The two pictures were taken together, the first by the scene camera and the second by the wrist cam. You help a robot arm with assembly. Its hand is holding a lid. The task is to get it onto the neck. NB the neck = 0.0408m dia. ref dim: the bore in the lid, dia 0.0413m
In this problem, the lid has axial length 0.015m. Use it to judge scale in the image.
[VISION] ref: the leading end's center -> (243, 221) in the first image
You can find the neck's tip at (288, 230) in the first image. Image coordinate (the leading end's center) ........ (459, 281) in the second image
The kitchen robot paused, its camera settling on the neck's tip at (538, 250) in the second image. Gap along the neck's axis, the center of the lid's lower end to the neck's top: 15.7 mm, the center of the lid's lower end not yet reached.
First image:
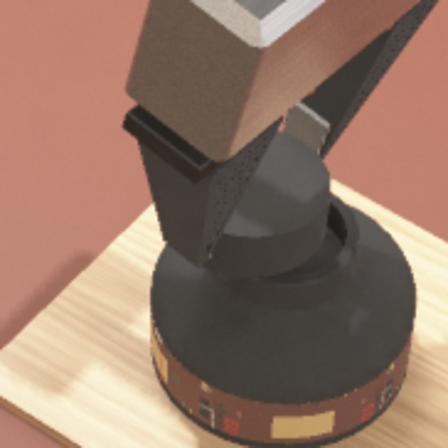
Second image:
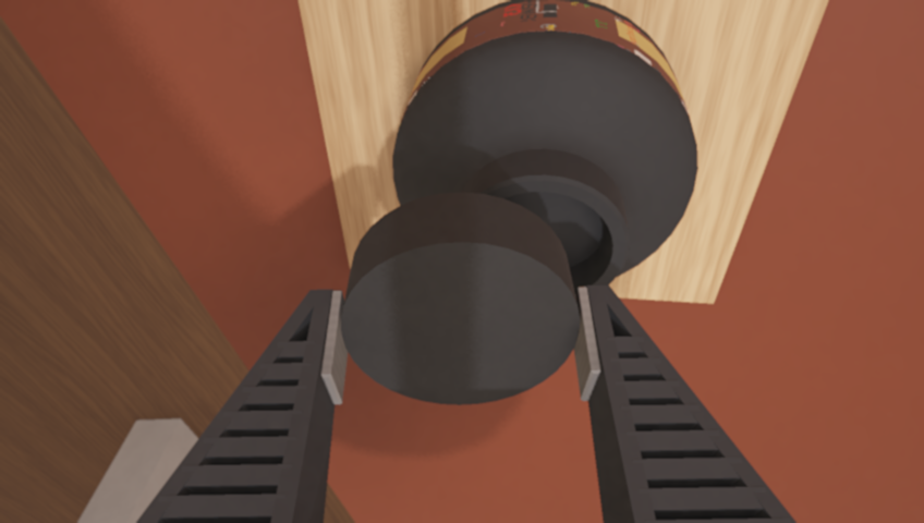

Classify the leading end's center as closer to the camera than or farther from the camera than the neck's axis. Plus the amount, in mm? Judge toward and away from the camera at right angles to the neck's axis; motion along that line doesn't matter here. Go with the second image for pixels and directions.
closer, 3 mm
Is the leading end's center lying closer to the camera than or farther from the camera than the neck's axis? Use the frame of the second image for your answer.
closer
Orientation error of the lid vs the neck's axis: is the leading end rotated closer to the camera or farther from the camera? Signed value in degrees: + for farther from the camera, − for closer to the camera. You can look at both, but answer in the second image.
1
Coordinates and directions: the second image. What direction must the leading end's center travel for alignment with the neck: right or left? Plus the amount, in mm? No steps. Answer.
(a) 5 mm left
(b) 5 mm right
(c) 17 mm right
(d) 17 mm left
c
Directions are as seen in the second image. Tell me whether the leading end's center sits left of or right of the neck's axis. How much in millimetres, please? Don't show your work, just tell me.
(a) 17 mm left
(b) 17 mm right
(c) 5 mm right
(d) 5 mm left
a
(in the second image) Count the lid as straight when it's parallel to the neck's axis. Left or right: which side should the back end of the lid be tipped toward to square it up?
Left
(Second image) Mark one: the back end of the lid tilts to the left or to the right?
right
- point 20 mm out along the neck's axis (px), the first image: (291, 181)
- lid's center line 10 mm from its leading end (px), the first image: (246, 193)
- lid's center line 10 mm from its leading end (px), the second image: (460, 315)
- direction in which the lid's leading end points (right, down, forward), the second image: [-0.01, -0.66, 0.75]
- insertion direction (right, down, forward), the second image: [0.11, -0.67, 0.73]
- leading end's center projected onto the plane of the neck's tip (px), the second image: (467, 233)
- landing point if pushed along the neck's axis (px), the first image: (242, 258)
